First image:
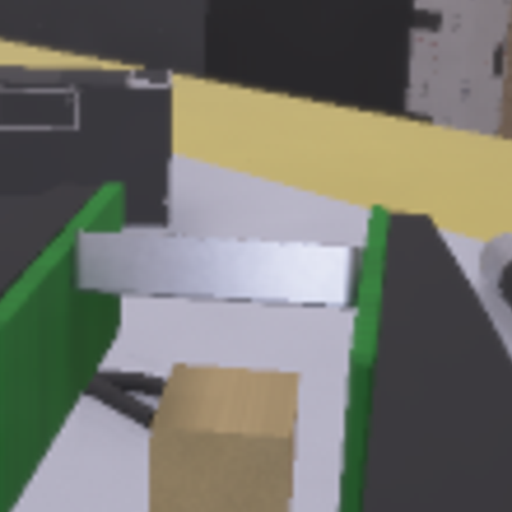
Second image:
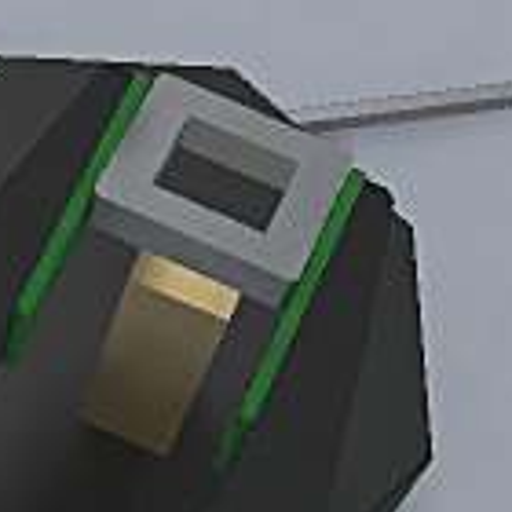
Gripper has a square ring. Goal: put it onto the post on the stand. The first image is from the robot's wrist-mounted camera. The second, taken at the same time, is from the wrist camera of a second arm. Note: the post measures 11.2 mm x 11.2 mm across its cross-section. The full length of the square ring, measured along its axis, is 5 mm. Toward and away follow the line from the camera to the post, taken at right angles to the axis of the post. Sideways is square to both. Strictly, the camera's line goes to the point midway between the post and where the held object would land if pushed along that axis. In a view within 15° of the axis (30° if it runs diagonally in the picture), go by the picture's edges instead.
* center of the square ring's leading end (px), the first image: [231, 294]
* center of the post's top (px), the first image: [229, 398]
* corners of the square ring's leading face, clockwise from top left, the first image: [66, 291], [131, 281], [365, 296], [357, 309]
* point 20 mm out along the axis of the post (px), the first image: [239, 169]
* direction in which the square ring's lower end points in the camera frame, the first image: [-0.06, 0.99, -0.12]
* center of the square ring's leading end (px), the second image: [214, 203]
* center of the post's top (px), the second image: [197, 255]
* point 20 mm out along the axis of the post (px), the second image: [231, 172]
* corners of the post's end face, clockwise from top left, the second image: [166, 192], [265, 233], [228, 321], [128, 278]
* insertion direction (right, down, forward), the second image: [0.01, 0.49, 0.87]
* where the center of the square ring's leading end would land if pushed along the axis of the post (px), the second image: [200, 237]
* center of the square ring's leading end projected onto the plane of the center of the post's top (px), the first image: [227, 385]
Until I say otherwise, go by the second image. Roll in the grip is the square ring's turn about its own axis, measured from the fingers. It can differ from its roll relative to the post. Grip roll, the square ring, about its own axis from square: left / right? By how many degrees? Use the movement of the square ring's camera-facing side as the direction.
0.3 degrees left
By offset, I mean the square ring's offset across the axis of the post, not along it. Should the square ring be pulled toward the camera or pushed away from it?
pulled
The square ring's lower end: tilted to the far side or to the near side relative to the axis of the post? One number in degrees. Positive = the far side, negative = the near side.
-20.3
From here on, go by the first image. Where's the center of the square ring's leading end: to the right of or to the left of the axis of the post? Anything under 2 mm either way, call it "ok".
ok
